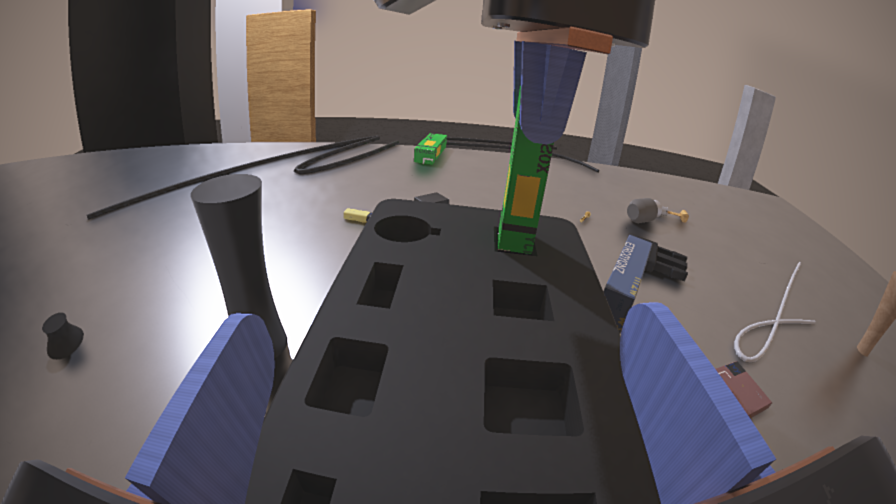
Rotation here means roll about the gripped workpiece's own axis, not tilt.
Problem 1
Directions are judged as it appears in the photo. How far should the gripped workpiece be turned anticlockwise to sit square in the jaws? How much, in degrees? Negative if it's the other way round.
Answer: +5
